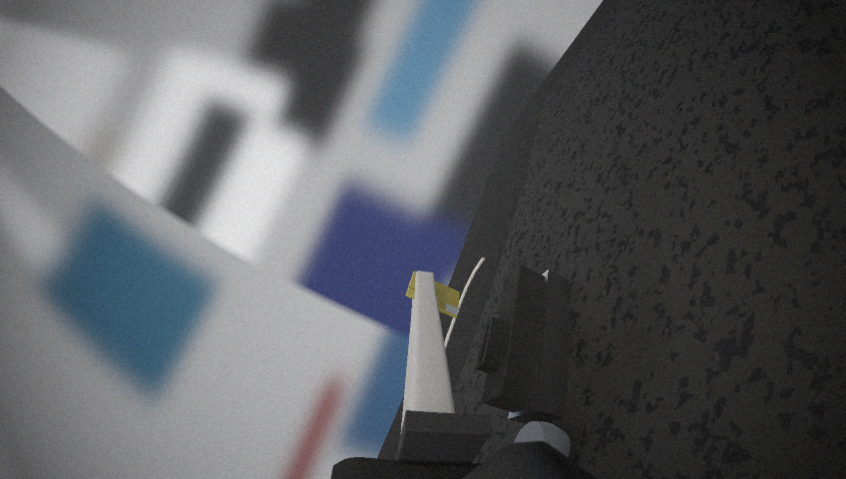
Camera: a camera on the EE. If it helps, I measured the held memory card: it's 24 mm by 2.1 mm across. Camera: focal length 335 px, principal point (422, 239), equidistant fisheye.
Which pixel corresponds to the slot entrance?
(484, 342)
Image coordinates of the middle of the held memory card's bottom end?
(458, 304)
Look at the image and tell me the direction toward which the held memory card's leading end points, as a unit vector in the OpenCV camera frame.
[0.90, 0.43, 0.07]
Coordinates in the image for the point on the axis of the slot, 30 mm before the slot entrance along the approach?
(439, 323)
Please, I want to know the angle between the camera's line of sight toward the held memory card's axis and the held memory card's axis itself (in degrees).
76
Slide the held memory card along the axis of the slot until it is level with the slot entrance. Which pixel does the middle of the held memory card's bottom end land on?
(489, 318)
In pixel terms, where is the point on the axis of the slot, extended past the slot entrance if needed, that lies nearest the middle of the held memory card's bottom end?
(451, 328)
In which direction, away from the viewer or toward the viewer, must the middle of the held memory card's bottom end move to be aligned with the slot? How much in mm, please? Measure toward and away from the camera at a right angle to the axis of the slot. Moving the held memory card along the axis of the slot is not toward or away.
9 mm toward
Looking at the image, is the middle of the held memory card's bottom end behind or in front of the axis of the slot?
Behind
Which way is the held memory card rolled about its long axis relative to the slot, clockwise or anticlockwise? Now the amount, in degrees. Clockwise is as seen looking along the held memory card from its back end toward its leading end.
21° anticlockwise
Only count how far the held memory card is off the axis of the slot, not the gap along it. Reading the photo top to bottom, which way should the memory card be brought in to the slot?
Toward the bottom
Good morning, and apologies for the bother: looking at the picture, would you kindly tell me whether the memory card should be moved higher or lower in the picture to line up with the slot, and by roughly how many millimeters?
Lower, by 15 mm
